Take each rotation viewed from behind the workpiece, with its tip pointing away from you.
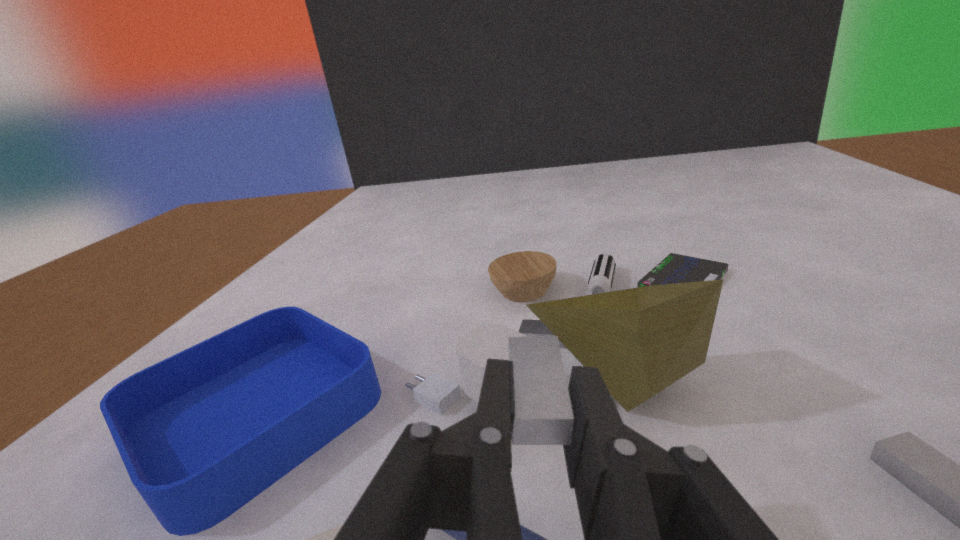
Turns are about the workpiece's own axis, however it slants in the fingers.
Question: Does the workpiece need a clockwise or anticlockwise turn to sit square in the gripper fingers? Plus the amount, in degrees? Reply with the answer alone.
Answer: clockwise, 7°

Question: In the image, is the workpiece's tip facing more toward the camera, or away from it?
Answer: away
